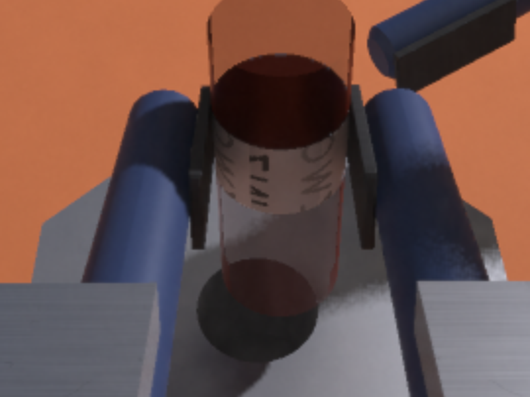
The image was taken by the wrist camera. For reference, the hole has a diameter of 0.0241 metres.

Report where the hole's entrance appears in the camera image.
[257, 308]
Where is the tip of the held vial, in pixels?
[279, 269]
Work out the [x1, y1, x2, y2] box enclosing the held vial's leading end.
[227, 228, 331, 314]
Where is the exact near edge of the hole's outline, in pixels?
[255, 362]
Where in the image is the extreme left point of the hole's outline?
[196, 306]
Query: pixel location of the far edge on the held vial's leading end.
[280, 228]
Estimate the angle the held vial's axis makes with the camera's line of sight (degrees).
36
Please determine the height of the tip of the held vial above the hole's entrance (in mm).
8
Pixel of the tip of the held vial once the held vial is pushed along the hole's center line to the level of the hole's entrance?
[278, 293]
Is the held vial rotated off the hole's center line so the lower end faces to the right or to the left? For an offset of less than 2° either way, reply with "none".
none
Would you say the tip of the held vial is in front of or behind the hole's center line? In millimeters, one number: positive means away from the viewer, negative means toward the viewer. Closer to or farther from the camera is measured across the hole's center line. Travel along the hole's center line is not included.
+4
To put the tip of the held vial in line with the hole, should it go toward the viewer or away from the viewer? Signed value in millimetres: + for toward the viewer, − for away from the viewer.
+4
